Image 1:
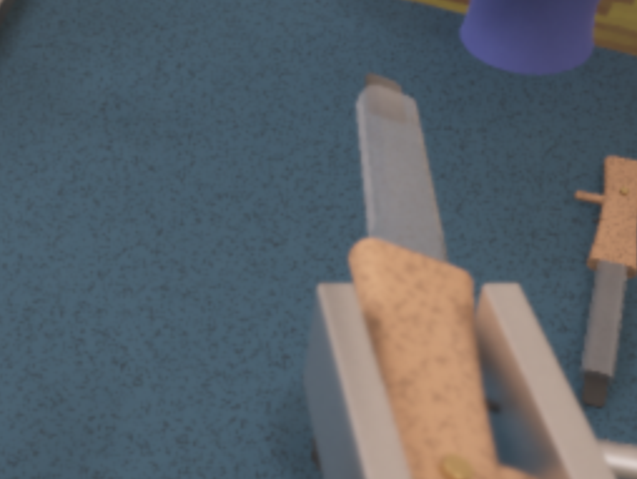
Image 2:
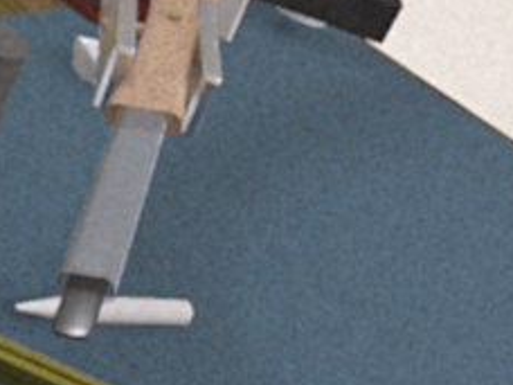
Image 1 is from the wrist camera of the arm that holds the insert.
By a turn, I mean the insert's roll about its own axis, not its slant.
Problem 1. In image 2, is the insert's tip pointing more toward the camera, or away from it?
Toward
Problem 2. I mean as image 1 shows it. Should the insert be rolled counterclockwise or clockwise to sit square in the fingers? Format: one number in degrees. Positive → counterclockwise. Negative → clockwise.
16.9
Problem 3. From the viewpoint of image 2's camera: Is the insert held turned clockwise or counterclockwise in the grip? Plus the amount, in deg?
Counterclockwise, 16.9°
